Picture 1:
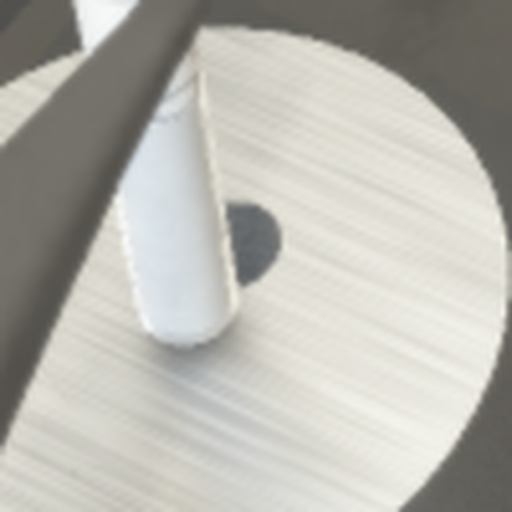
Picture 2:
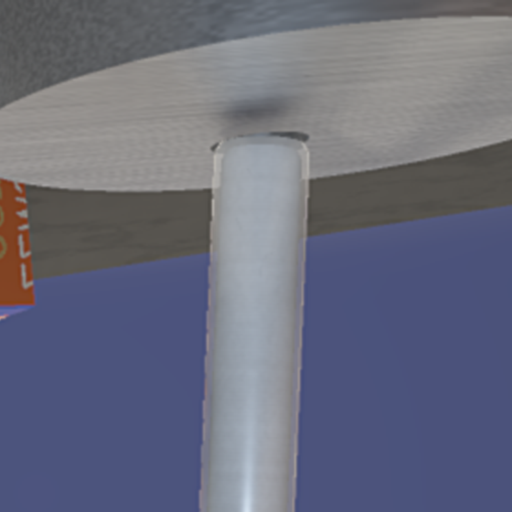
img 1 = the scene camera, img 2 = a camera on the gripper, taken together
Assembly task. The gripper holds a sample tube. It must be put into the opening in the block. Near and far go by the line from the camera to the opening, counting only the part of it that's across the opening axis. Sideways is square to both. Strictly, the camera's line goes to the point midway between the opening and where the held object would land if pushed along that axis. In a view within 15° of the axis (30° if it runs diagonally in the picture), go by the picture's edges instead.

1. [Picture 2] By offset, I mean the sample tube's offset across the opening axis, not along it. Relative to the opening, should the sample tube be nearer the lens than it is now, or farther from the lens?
Farther

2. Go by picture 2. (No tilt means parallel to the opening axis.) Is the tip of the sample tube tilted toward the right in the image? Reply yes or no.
yes

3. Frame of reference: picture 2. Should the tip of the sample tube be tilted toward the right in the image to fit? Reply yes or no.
no

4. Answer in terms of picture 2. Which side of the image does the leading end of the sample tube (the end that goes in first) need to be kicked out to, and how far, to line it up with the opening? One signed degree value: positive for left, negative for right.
7°
